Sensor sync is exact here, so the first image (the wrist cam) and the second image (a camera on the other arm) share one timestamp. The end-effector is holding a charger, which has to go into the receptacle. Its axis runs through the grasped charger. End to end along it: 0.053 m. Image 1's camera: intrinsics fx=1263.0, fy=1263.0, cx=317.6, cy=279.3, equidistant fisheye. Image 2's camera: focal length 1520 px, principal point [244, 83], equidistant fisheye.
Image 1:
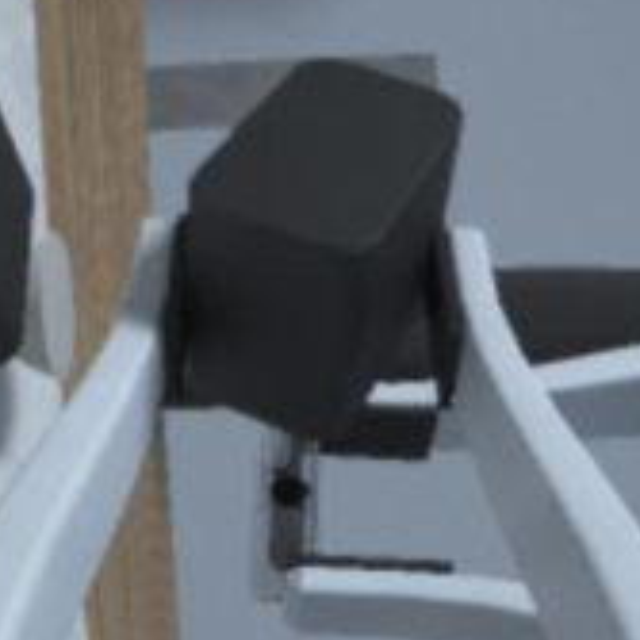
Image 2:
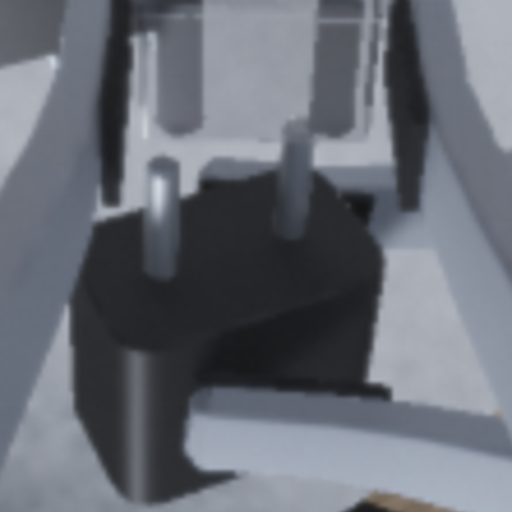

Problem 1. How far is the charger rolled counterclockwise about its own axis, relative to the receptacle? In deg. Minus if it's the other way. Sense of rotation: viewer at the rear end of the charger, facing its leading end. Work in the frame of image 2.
-25
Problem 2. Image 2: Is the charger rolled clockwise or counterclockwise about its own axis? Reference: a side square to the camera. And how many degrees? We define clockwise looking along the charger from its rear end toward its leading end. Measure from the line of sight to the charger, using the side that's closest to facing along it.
28° clockwise
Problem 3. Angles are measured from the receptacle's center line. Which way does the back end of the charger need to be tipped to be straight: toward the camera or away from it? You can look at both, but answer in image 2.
The back end needs to be tipped away from the camera.
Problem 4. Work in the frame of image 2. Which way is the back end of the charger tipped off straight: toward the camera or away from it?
The back end is tipped toward the camera.
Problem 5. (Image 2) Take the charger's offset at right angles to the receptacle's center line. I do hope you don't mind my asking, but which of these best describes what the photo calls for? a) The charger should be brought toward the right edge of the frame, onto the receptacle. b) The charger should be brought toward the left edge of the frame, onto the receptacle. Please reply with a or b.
a
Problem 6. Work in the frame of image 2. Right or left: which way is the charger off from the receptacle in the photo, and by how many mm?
Left, 2.7 mm
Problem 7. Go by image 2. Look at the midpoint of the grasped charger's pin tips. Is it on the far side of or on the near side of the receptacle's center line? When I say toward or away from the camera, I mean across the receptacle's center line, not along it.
near side
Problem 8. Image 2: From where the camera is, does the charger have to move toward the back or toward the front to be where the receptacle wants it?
back
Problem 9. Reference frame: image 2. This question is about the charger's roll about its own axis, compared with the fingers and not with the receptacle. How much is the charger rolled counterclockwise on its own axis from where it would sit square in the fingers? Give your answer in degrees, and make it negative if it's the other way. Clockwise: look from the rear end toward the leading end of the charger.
-25
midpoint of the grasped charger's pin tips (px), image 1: [302, 418]
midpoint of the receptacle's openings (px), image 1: [289, 442]
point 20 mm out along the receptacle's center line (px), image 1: [294, 354]
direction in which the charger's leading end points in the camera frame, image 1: [-0.09, 0.74, 0.66]
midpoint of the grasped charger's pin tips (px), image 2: [232, 144]
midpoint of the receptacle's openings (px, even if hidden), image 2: [255, 119]
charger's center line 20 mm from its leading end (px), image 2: [226, 257]
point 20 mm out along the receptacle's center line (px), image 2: [250, 230]
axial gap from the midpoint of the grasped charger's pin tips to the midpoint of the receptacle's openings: 2.7 mm
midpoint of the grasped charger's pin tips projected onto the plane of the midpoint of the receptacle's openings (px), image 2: [233, 129]
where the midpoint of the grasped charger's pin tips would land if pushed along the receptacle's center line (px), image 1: [301, 429]
